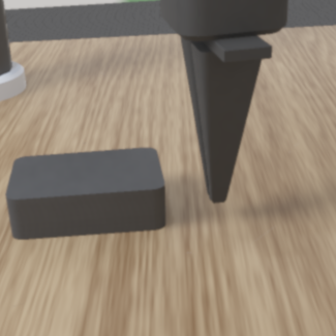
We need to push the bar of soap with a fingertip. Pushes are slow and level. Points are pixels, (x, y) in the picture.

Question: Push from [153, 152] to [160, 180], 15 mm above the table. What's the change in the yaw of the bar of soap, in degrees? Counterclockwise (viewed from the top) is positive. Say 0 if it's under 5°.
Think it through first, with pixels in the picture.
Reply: In the picture, it goes mostly down.
The center of mass is at [86, 191].
The push's line passes right of the center of mass.
Pushing down, right of the center of mass, turns it clockwise.
Answer: -26
